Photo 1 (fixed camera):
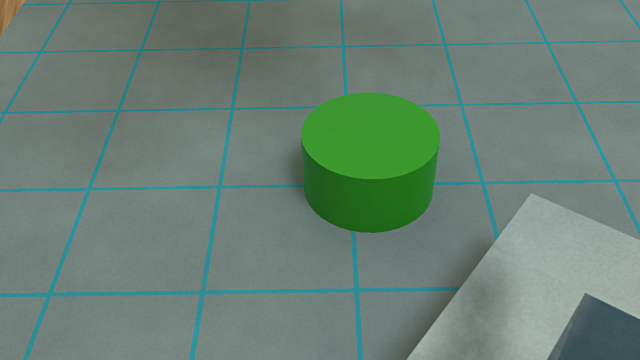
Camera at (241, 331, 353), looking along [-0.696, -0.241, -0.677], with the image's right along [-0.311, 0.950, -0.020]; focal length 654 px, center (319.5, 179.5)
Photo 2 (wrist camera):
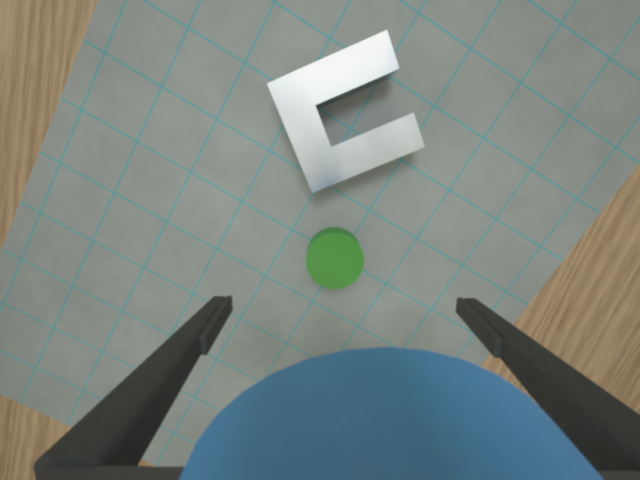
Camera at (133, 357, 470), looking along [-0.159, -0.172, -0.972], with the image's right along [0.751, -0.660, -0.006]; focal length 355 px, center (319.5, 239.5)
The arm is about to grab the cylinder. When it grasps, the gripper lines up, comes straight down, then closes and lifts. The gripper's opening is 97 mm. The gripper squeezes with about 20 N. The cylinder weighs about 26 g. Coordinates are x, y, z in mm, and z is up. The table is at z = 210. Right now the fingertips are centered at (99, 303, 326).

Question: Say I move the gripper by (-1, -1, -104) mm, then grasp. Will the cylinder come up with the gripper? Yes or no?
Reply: Yes

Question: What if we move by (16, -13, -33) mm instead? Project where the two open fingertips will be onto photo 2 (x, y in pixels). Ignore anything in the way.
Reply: (287, 275) and (471, 276)

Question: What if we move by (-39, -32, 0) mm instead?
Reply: (222, 401) and (429, 403)
